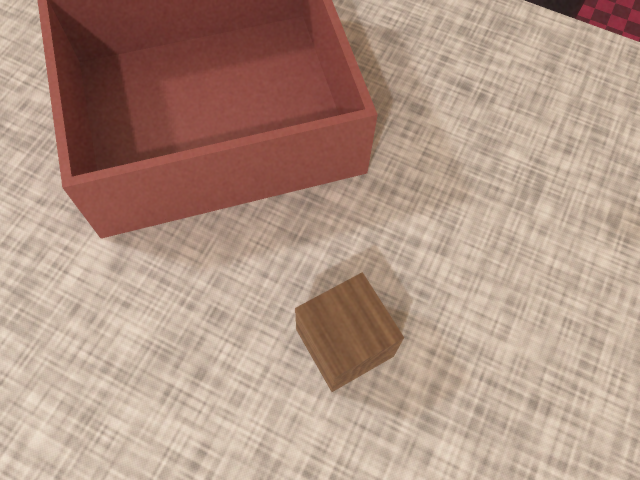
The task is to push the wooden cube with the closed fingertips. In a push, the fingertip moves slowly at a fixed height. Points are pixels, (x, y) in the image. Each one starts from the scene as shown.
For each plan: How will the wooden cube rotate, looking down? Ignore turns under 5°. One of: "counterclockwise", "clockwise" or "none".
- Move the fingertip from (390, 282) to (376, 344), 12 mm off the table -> clockwise
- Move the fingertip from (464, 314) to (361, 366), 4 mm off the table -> clockwise
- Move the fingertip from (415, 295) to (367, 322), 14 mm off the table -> none
